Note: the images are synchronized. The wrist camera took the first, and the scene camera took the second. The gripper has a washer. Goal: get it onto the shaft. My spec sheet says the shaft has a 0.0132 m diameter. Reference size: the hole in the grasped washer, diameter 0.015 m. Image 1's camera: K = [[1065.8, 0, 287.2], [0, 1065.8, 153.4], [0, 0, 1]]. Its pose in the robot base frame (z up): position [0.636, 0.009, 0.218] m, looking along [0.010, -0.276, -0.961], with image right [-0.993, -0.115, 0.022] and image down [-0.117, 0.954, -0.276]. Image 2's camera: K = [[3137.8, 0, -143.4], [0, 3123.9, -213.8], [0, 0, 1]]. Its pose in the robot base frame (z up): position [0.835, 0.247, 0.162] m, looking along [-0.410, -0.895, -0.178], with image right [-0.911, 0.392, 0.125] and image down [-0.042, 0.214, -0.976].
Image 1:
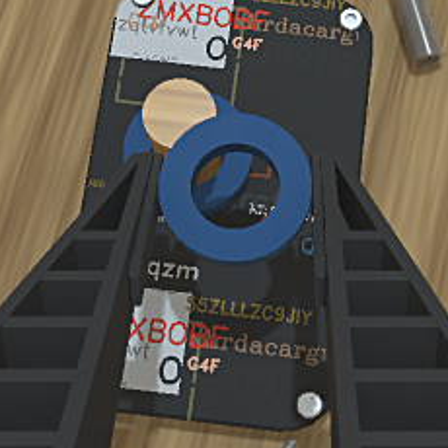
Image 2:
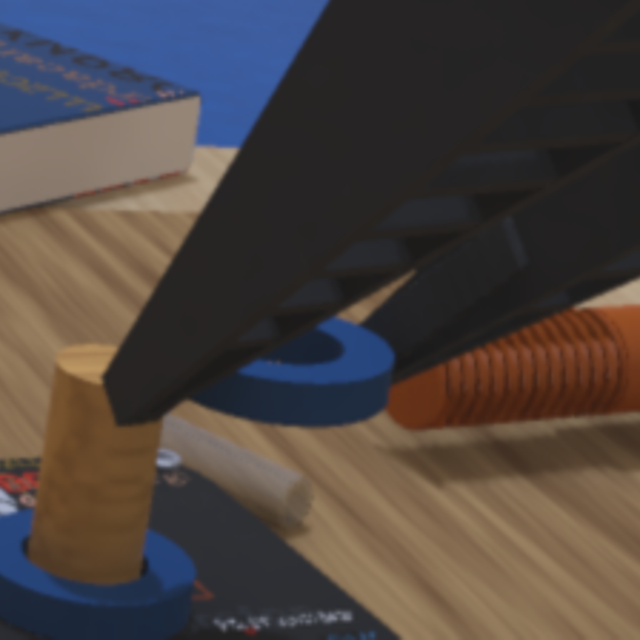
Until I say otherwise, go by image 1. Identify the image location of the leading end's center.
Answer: (236, 193)

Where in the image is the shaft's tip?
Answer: (179, 113)

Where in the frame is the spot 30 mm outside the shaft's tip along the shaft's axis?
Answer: (164, 51)

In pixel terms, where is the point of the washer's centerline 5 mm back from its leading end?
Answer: (235, 186)

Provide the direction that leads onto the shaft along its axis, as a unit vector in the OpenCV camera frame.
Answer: [-0.02, 0.28, 0.96]

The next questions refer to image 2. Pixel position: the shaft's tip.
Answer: (113, 366)

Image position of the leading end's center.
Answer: (272, 384)

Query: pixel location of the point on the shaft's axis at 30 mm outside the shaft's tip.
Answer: (150, 116)

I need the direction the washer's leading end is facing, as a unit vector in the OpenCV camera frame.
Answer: [-0.10, 0.98, 0.17]

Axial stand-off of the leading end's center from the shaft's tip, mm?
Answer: 3 mm

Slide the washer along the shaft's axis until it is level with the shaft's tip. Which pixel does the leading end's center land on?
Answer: (268, 410)

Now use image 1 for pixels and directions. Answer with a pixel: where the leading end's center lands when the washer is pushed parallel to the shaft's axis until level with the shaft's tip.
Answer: (237, 197)

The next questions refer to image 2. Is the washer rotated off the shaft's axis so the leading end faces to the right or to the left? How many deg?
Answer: 2° right

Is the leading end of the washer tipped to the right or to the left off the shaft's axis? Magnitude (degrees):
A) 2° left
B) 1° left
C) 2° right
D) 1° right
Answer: C

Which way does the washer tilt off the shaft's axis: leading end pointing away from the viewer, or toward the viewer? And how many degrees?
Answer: 0°

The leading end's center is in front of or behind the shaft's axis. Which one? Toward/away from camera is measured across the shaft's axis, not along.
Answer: In front

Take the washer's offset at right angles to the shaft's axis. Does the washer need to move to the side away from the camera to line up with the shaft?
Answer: Yes
